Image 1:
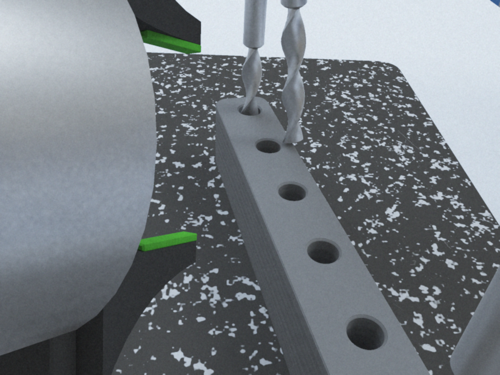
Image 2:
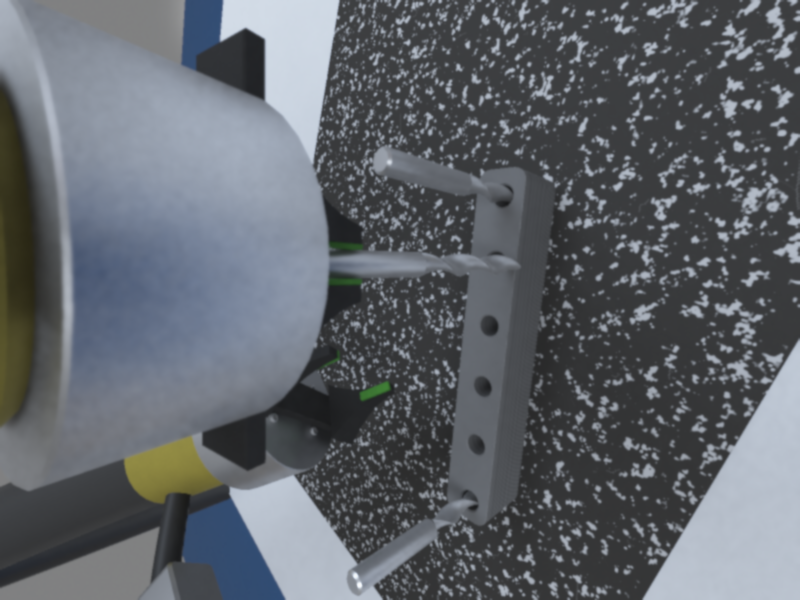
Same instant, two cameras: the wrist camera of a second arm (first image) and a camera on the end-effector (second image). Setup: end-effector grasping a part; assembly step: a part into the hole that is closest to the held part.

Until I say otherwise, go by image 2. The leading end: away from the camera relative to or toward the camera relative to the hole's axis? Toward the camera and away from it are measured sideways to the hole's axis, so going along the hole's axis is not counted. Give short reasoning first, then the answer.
Image 2: leading end at [512, 265], hole at [495, 262]
Image 1: leading end at [292, 140], hole at [268, 145]
Let g be the gap along the axis, d the offset away from image 2's camera, and s the offset downward in image 2
s ≈ 1.1 mm
In image 2 it looks -8.7 mm out along the axis: 0.52 g + 0.85 d = -8.7
In image 1 it looks 3.5 mm out along the axis: 0.84 g - 0.19 d - 0.5 s = 3.5
Solving: g = 2.2 mm, d = -11.6 mm
So: toward
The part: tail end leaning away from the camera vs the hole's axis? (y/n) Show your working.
Leading end at [512, 265]
50 mm back along its center line: [443, 264]
If it were straight, that would be at [453, 262]
The difference has a component of 10.7 px away from the camera
At about 1.85 px/mm, that's 10.7 / 1.85 = 5.8 mm
Its tail end leans asin(5.8 / 50) = 7° that way, so its leading end points toward the camera
So: yes
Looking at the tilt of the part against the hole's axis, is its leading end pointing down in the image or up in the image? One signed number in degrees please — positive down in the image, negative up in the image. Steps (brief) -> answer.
Leading end at [512, 265]
50 mm back along its center line: [443, 264]
If it were straight, that would be at [453, 262]
The difference has a component of 2.7 px down in the image
At about 2.34 px/mm, that's 2.7 / 2.34 = 1.2 mm
Its tail end leans asin(1.2 / 50) = 1° that way, so its leading end points up in the image
So: -1
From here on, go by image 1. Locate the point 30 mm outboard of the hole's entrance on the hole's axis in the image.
[273, 86]
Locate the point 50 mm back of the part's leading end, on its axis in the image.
[293, 38]
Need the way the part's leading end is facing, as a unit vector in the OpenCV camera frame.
[0.06, 0.75, 0.66]
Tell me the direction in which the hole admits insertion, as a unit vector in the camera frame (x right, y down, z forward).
[-0.05, 0.79, 0.62]
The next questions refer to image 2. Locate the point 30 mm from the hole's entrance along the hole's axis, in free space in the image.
[462, 260]
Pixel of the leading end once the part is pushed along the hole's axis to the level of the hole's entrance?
[514, 265]
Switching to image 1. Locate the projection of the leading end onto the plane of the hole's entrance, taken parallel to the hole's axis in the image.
[292, 143]
